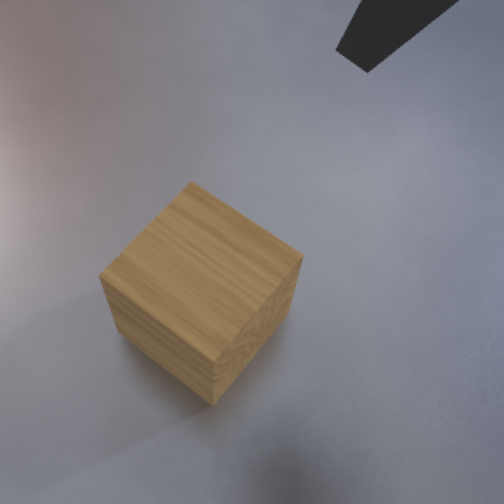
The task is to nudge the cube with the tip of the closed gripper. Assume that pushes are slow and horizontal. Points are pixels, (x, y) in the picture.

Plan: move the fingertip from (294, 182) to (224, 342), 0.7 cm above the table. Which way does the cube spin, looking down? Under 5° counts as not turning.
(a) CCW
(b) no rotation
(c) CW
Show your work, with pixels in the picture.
In the picture, it goes mostly down.
The center of mass is at (202, 296). Projected to the push's height, it's at (203, 314).
The push's line passes right of the center of mass.
Pushing down, right of the center of mass, turns it clockwise.
Answer: c
